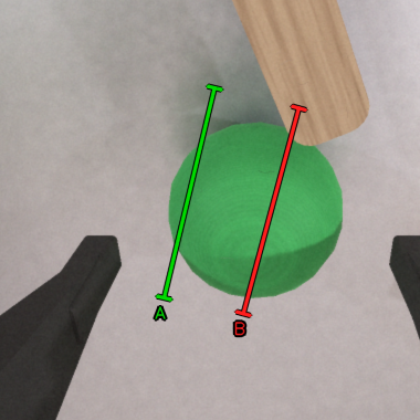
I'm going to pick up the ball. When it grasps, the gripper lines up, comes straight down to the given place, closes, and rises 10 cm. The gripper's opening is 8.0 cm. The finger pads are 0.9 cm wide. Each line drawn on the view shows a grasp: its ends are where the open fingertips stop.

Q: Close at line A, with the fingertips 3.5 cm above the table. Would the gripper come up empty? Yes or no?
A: Yes
